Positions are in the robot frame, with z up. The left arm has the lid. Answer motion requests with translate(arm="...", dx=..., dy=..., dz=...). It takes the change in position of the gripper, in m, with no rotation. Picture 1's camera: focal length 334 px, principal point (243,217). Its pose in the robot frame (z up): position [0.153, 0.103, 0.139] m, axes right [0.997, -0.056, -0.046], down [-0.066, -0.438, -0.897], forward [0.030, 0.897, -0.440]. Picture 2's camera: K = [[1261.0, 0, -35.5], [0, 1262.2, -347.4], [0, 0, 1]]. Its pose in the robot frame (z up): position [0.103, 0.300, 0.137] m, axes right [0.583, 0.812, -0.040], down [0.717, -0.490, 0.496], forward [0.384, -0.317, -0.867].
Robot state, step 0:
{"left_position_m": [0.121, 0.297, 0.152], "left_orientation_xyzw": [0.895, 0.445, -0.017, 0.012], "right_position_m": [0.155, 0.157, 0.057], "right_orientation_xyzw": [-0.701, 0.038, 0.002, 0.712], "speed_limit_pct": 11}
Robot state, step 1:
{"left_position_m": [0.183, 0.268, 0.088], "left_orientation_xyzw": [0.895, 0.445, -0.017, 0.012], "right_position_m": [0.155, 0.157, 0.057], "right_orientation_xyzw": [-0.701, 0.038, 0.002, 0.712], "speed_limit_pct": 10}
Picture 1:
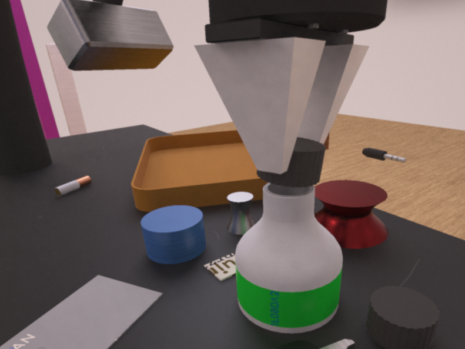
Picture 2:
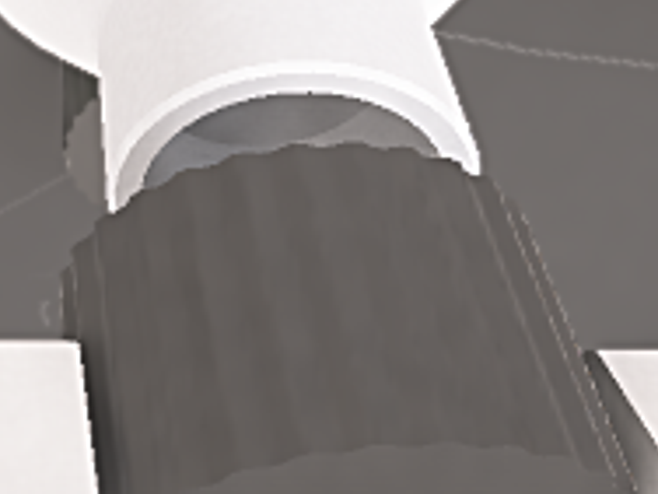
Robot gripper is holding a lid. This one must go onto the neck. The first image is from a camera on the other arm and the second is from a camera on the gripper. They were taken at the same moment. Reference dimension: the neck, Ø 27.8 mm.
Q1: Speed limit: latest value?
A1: 10%

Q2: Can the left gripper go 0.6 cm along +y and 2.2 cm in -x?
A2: translate(arm="left", dx=-0.022, dy=0.006, dz=0.000)
